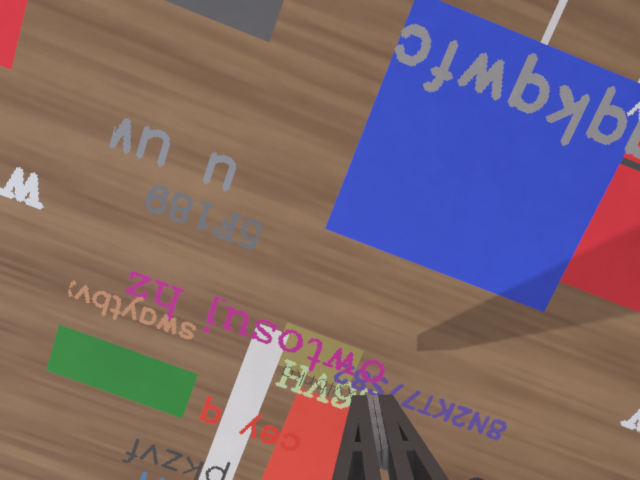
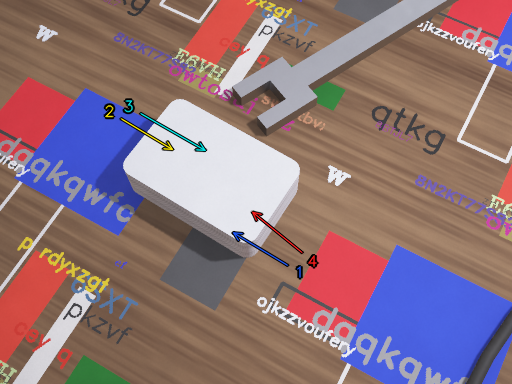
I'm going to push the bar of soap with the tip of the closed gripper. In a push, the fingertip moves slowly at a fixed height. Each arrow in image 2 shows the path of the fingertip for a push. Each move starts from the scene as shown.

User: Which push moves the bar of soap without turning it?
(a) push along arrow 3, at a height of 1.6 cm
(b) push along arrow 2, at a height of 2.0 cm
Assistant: (b)

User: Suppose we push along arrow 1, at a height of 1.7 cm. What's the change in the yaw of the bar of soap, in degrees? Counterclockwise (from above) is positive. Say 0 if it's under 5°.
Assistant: -11

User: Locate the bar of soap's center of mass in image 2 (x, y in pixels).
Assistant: (212, 177)
